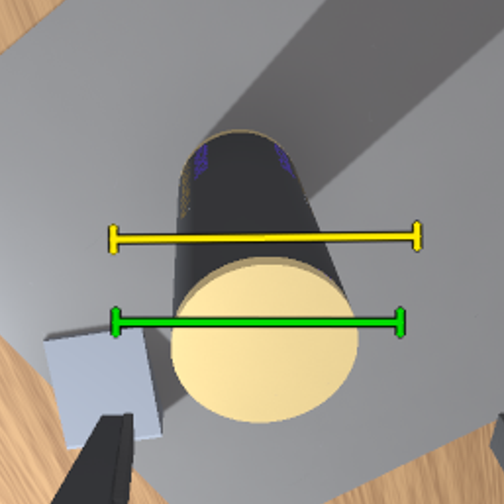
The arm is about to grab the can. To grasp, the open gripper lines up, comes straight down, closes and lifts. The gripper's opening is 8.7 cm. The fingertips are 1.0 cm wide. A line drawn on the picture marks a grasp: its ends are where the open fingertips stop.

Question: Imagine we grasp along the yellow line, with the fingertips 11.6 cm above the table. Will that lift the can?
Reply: No.
